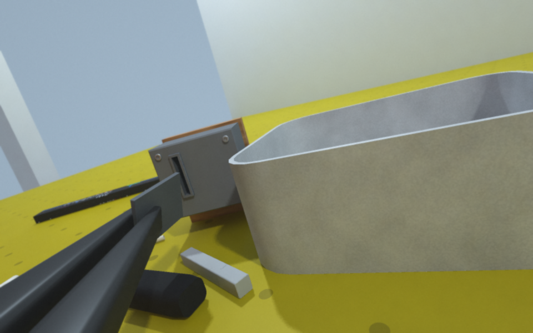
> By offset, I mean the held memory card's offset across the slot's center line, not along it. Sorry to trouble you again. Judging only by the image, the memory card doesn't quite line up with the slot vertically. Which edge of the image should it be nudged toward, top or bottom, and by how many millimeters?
Bottom, 1.8 mm
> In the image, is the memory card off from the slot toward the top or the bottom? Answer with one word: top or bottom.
top
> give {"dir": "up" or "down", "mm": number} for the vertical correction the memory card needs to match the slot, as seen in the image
{"dir": "down", "mm": 1.8}
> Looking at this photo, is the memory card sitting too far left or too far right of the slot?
It's sitting too far right.
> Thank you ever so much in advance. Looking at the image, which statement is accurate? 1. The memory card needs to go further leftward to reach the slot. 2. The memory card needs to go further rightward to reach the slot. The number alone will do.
1
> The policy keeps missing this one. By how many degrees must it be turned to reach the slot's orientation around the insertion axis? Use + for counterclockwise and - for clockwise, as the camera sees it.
18°
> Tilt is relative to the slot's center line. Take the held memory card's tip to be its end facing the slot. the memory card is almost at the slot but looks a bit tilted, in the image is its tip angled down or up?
its tip is angled up.
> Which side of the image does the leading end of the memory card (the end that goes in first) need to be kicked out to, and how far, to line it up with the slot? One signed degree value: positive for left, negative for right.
15°
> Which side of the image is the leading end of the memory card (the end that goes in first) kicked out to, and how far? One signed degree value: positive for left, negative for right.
-15°
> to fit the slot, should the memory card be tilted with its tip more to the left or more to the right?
left
